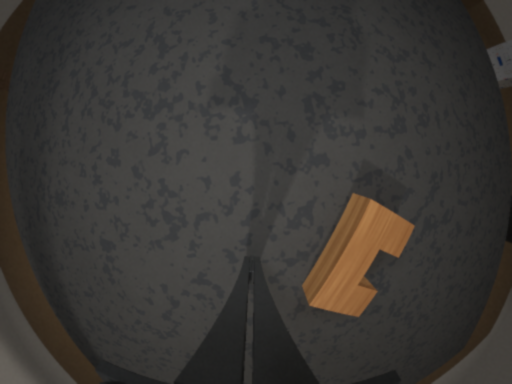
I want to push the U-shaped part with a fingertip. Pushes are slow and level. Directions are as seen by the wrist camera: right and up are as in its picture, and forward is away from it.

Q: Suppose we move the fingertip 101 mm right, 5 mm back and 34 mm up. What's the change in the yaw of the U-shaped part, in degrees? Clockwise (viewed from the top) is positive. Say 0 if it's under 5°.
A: 32

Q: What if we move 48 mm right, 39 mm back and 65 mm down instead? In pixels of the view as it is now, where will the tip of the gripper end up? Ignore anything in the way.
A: [321, 359]

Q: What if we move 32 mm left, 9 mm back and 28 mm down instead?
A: [208, 298]

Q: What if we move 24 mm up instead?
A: [251, 228]
